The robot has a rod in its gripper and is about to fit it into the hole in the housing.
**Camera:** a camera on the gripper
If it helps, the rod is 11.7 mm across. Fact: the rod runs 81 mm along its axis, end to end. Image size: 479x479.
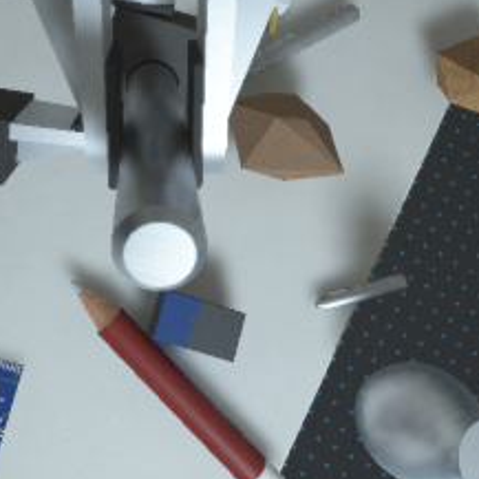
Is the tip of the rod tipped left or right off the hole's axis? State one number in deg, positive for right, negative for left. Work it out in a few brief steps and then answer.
Tip at (152, 85)
50 mm back along its center line: (155, 160)
If it were straight, that would be at (151, 160)
The difference has a component of 3.7 px right
At about 6.09 px/mm, that's 3.7 / 6.09 = 0.6 mm
Its back end leans asin(0.6 / 50) = 1° that way, so its tip points left
Answer: -1

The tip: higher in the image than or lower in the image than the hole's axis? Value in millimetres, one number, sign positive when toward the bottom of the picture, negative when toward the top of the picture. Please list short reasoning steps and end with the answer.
Tip at (152, 85), hole at (152, 86)
Gap along the axis ≈ 0.2 mm
Pushed straight in, it lands at (152, 85)
Its miss has a component of 0.5 px toward the top of the picture
Scale that way ≈ 4.1 px/mm
Offset = 0.5 / 4.1 = 0.1 mm
Answer: -0.1

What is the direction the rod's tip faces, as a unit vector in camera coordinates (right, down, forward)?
[0.01, -0.36, 0.93]
